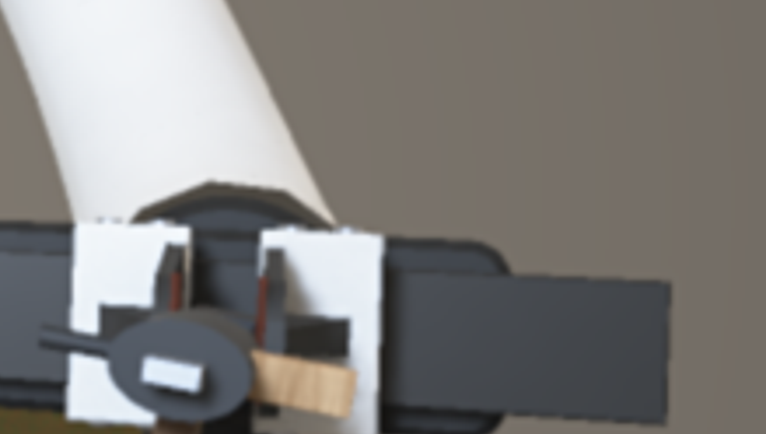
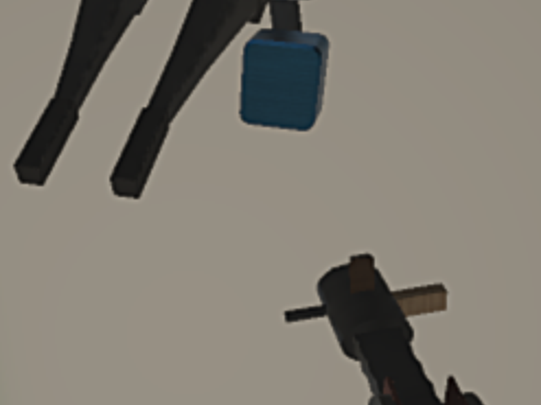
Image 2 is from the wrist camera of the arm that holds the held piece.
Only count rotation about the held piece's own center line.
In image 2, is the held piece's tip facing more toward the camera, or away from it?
away
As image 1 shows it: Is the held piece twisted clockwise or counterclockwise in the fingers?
clockwise
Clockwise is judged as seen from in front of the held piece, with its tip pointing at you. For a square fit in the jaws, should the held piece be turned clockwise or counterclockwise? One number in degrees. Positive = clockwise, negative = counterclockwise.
-7.4
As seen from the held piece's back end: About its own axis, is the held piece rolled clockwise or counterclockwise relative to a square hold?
counterclockwise
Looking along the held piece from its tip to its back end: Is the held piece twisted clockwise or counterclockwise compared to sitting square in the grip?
clockwise
